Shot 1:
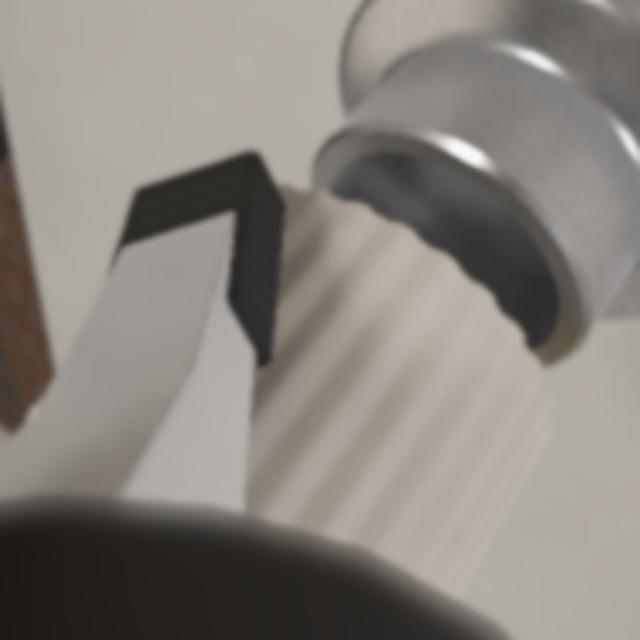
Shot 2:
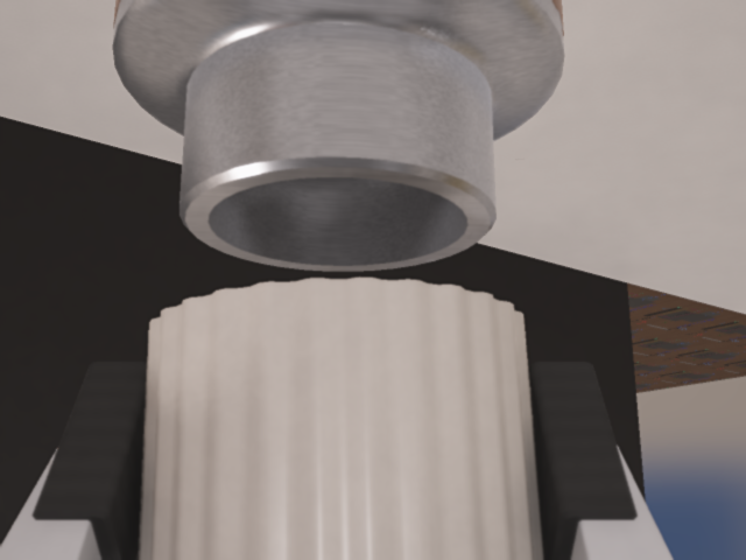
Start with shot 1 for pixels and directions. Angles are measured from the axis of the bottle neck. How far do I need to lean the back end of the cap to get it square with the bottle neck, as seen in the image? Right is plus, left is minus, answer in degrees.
-2°

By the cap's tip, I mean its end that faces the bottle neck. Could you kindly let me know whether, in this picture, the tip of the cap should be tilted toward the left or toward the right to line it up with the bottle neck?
The tip should be tilted toward the right.
